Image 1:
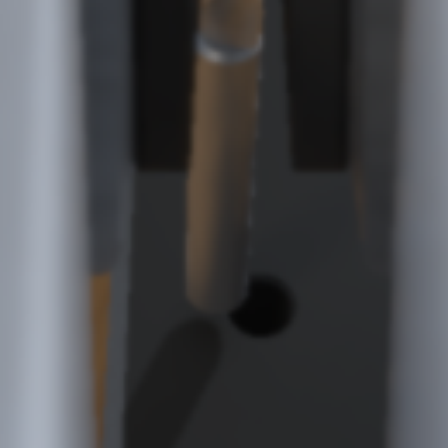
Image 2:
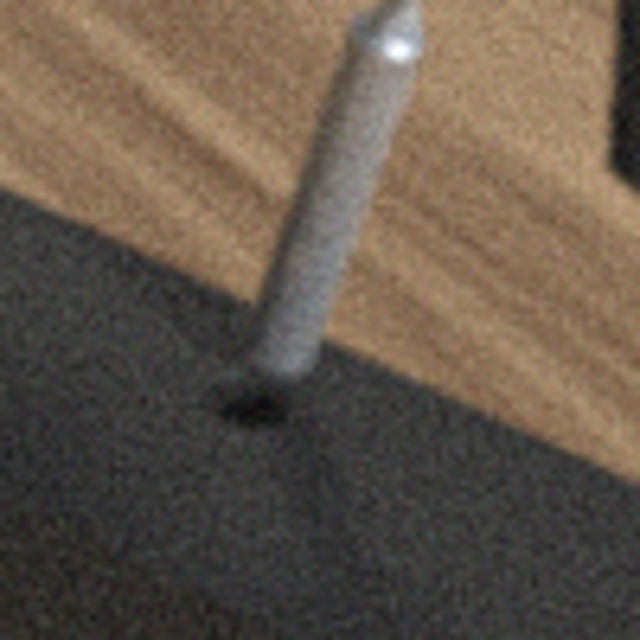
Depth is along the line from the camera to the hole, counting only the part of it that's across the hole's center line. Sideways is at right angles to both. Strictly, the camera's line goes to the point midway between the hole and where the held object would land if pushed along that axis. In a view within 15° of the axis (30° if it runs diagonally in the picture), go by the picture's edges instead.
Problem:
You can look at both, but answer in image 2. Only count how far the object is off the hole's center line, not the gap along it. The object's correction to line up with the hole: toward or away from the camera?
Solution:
Toward

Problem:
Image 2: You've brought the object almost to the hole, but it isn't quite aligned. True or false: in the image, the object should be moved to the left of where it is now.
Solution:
True

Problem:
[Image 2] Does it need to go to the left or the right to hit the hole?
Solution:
left

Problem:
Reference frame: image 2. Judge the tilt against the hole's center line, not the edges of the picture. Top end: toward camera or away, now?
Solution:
toward

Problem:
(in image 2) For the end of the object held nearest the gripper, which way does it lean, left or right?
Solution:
right

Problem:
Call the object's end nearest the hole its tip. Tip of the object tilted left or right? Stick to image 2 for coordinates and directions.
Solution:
Left
